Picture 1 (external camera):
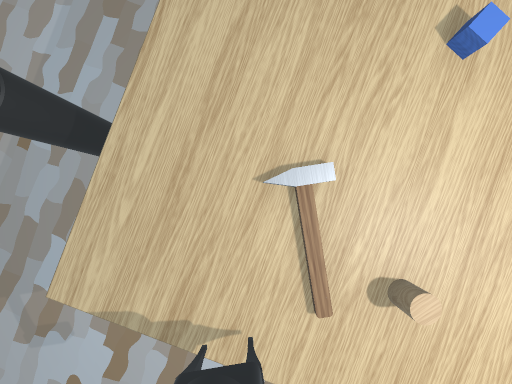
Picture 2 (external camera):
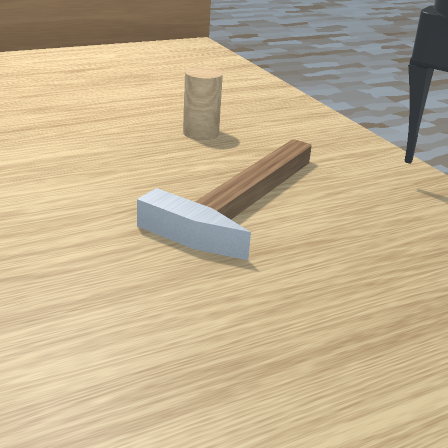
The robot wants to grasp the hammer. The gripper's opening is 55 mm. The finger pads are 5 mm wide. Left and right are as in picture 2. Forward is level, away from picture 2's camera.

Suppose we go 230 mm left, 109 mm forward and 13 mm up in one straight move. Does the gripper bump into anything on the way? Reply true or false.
true
